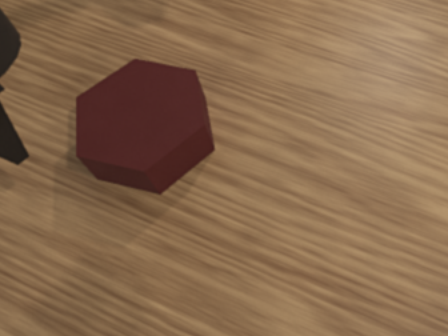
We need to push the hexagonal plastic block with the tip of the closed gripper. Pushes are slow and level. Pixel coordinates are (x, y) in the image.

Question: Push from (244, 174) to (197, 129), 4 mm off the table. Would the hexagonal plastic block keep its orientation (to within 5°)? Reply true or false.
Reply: false
